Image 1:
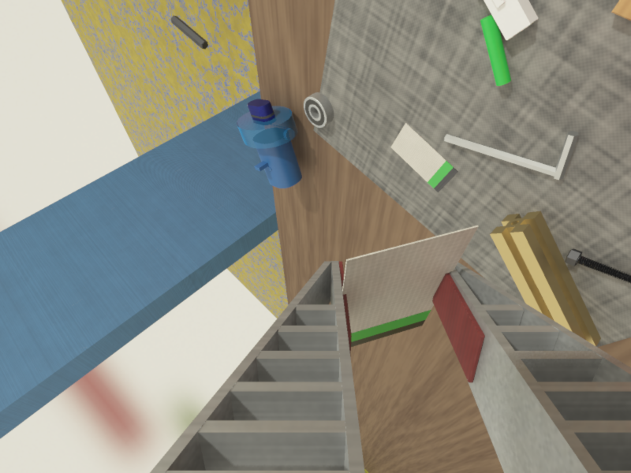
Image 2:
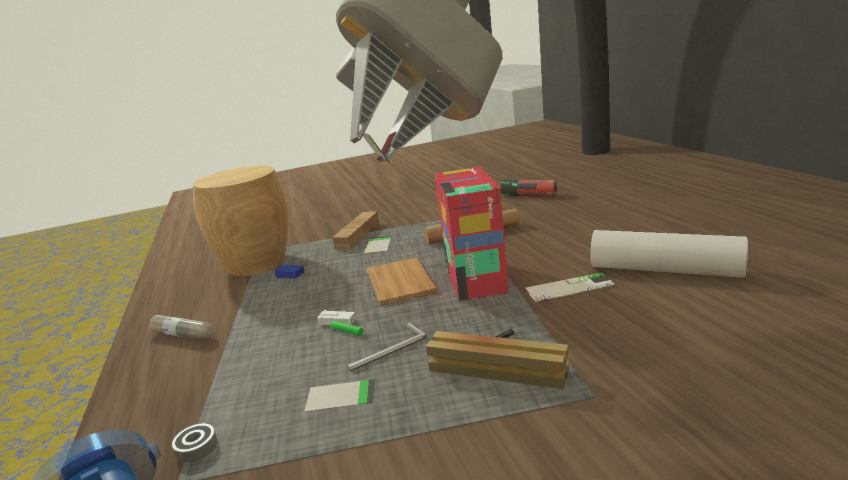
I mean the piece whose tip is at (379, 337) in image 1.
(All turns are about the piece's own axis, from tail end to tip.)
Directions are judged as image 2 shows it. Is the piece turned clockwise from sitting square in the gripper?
yes
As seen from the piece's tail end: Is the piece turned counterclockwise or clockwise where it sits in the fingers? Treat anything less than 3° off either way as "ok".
counterclockwise
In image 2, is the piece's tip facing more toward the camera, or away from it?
toward
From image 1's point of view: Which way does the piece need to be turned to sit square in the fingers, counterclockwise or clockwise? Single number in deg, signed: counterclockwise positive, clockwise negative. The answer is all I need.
-17
